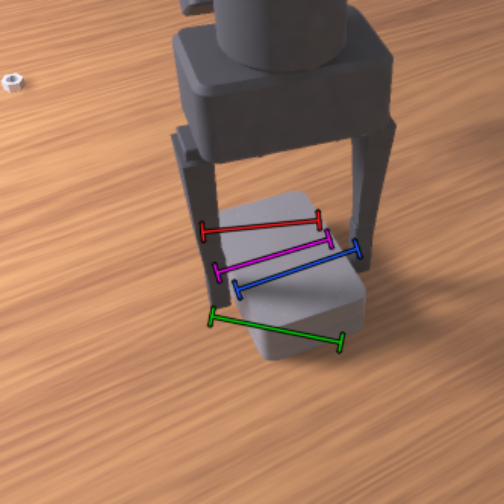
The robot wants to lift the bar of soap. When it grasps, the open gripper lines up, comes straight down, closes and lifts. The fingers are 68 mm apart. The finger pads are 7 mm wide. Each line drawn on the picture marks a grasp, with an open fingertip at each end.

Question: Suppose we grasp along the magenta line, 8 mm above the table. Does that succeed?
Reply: Yes
